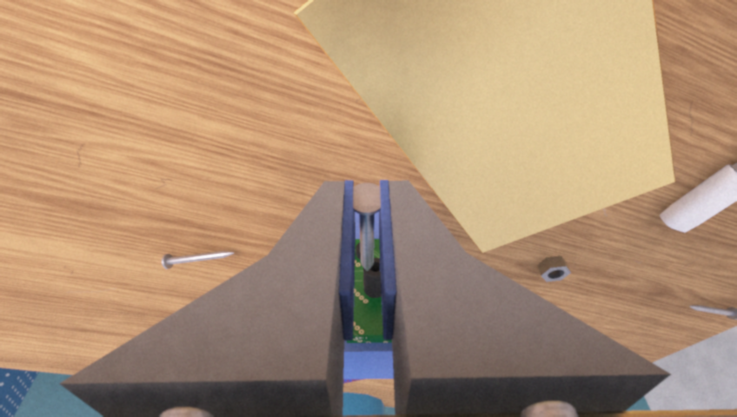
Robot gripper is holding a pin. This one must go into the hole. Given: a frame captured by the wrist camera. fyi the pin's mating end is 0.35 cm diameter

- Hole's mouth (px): [375, 266]
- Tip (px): [367, 270]
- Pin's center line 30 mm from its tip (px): [366, 210]
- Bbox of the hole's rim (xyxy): [369, 261, 381, 271]
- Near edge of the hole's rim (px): [375, 271]
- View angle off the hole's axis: 35 degrees
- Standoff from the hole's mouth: 11.9 mm
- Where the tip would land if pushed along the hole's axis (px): [367, 292]
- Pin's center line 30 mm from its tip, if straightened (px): [366, 194]
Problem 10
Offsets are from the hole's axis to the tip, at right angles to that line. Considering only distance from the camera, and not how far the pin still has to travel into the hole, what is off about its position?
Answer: It is too close to the camera
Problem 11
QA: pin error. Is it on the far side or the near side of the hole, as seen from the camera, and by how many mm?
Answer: Near side, 9.5 mm
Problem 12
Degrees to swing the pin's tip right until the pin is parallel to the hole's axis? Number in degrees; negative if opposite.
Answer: 0
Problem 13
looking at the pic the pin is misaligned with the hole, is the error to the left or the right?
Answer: to the left
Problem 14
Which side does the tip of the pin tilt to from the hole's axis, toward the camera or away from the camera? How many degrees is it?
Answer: Away, 9 degrees
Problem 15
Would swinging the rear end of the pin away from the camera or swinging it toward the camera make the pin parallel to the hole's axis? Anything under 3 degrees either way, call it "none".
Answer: Away
